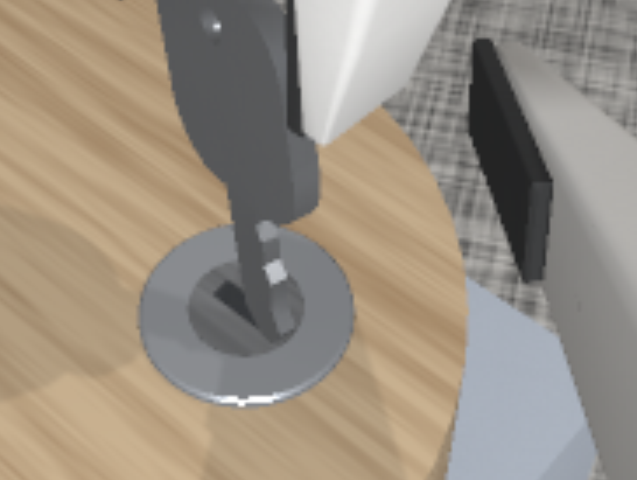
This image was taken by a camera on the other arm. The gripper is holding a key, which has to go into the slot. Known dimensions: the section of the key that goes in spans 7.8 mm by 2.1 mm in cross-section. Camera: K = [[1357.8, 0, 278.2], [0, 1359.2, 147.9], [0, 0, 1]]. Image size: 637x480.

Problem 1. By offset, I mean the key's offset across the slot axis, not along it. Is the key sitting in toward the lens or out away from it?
in
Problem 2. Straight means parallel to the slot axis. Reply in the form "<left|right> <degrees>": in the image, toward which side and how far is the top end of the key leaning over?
left 5.0
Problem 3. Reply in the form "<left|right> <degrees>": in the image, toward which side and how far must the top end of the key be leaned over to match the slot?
right 5.0
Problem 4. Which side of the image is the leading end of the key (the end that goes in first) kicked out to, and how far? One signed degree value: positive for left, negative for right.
-5.0°
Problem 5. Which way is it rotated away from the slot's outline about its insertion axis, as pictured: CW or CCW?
CW
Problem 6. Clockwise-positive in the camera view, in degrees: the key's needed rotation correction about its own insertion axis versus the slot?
-15.9°
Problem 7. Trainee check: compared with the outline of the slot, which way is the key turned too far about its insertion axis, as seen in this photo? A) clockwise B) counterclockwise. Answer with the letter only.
A
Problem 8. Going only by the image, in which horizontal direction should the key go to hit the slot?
Leftward
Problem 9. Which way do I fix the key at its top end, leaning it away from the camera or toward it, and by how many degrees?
Toward the camera, 17.8°
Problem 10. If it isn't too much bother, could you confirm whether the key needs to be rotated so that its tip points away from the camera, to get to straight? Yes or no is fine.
Yes
